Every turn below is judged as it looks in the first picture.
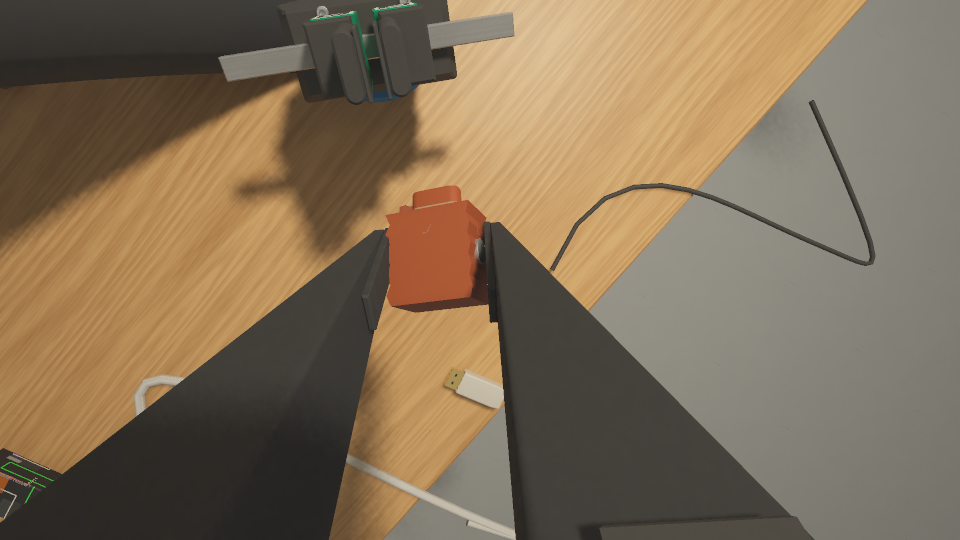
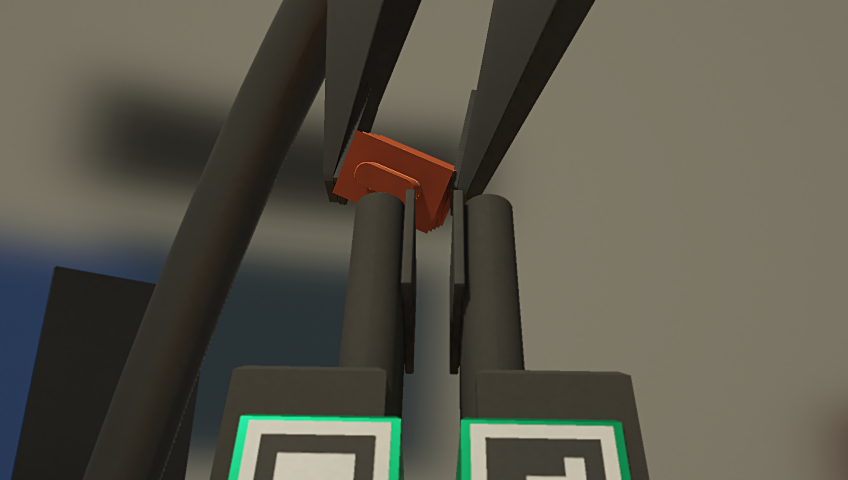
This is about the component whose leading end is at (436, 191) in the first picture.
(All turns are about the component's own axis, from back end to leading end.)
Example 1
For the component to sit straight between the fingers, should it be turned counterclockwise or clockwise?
clockwise
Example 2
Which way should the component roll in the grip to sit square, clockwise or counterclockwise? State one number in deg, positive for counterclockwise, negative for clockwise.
-17
